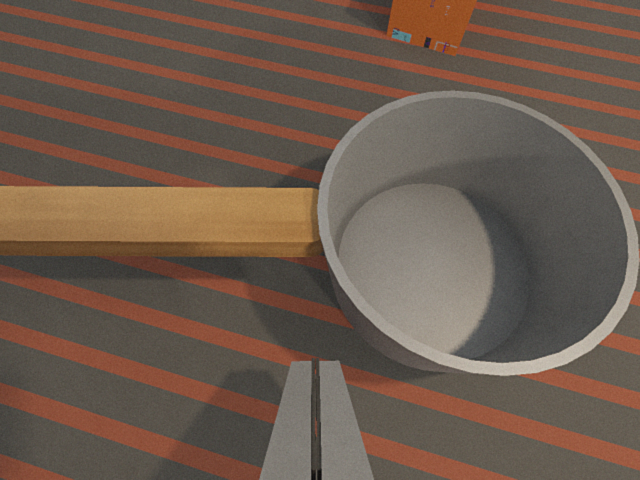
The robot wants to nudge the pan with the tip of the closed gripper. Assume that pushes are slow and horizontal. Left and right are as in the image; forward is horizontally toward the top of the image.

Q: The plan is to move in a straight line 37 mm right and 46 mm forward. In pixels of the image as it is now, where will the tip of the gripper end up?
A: (411, 251)

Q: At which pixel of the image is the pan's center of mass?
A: (422, 247)

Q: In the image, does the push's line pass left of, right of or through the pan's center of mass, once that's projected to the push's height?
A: Through it

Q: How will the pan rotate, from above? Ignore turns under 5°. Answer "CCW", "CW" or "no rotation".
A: no rotation
